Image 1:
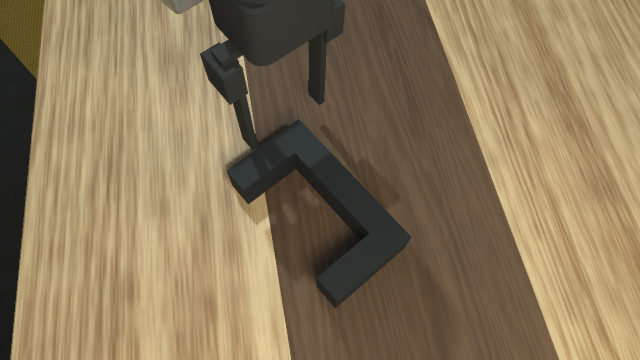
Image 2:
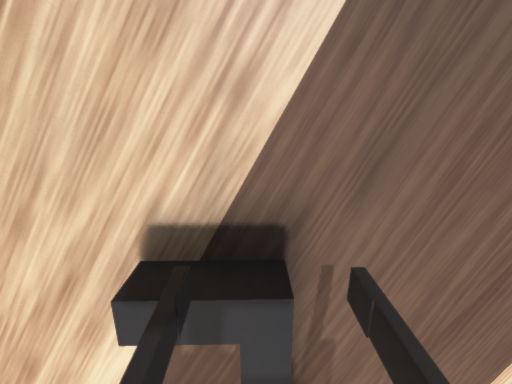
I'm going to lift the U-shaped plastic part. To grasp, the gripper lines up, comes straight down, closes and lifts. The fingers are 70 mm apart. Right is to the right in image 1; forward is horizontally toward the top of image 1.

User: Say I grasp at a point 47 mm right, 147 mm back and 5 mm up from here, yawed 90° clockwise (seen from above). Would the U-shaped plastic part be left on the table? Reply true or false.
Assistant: true
